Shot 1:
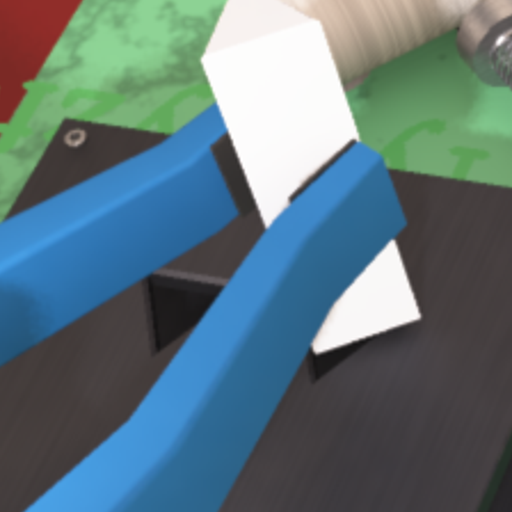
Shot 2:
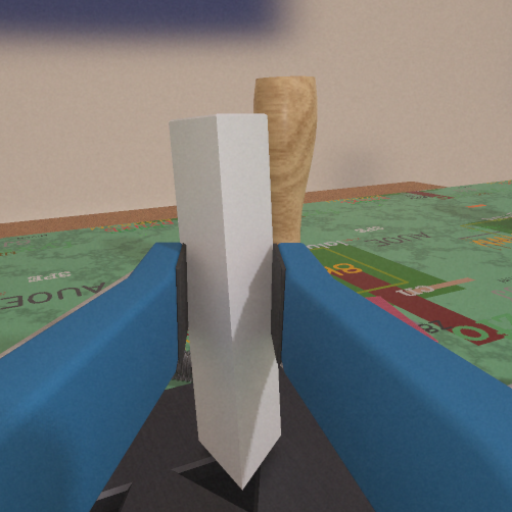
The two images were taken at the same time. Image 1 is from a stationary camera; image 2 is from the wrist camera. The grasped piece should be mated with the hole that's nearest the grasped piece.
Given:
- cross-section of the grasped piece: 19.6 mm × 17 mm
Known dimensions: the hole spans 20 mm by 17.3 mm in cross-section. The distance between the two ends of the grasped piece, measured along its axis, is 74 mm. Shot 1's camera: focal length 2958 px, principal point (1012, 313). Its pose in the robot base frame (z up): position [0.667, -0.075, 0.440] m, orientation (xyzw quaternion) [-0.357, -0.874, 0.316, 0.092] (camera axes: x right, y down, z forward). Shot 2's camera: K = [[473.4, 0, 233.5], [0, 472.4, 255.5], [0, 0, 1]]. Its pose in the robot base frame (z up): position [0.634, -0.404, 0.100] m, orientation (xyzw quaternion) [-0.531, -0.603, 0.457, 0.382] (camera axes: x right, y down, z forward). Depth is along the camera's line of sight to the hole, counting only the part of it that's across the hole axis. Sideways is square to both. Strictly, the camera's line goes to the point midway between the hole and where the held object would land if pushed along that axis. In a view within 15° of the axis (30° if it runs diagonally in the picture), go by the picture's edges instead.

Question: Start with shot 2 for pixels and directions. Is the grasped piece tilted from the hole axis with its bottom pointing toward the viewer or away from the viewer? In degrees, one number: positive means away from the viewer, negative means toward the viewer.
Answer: -2.0

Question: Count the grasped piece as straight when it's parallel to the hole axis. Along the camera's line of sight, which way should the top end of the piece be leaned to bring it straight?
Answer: Toward the camera

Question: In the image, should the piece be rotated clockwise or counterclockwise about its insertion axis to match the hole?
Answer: counterclockwise

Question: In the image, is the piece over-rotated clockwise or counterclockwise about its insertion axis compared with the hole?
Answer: clockwise

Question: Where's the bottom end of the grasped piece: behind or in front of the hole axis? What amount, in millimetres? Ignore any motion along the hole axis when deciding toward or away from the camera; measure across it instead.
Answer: behind, 3.7 mm

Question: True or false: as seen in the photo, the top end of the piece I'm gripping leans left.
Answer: True
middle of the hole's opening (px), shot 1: (339, 328)
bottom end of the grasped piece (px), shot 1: (361, 315)
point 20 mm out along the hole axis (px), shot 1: (311, 258)
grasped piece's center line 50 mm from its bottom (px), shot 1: (290, 121)
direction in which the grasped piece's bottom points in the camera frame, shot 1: [0.07, 0.66, 0.75]
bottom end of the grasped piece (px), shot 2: (240, 454)
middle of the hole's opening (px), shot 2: (229, 472)
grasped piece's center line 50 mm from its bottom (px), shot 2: (225, 240)
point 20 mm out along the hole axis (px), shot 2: (227, 393)
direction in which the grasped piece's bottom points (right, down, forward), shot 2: [0.06, 0.96, 0.26]
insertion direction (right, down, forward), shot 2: [0.02, 0.96, 0.29]
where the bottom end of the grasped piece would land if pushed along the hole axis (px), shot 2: (240, 460)
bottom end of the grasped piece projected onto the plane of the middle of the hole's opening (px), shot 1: (363, 321)

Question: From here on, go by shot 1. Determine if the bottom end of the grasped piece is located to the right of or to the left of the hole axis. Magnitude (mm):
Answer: right, 4.4 mm

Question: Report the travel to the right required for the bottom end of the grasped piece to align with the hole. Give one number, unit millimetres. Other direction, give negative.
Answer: -4.4
